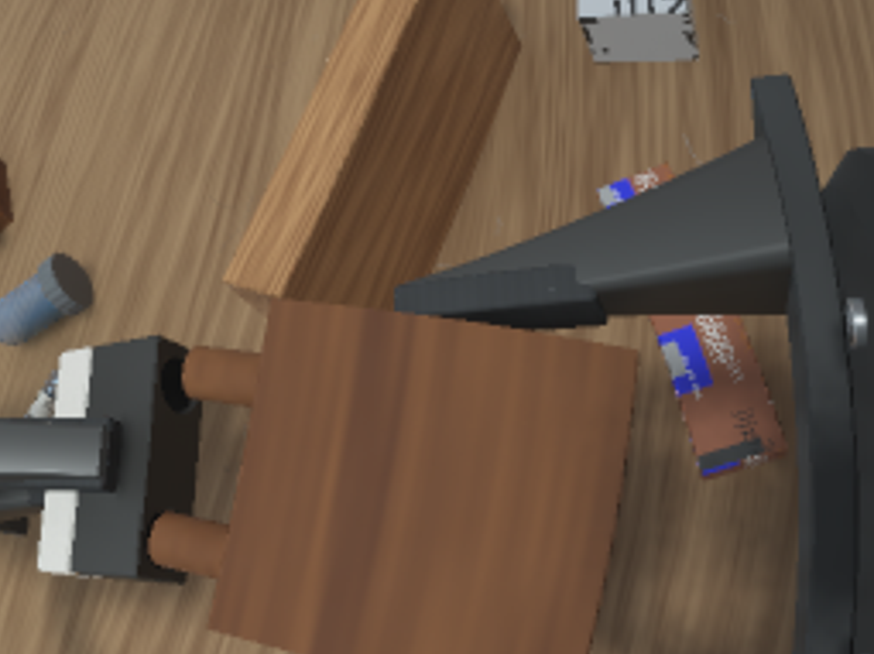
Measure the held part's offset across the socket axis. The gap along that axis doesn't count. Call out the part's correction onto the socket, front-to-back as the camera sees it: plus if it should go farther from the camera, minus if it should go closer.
+6.1 mm
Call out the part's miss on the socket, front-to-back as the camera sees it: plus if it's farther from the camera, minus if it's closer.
-6.1 mm
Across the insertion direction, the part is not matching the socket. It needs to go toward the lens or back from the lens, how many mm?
Back from the lens, 6.1 mm.
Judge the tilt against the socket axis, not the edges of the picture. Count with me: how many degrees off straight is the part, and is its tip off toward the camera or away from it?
13 degrees, toward the camera.
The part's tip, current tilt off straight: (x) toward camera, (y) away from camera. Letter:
x
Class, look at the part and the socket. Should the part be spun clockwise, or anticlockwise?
clockwise
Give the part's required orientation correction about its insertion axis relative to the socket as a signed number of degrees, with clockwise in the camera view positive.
3°
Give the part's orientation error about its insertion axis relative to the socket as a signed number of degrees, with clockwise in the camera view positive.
-3°
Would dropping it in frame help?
Yes
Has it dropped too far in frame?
No
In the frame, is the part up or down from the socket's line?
It's up from the line in the frame.
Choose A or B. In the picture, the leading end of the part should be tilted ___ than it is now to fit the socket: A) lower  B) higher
A
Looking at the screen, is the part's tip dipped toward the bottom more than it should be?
No
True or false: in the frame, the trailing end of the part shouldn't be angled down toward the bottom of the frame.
True
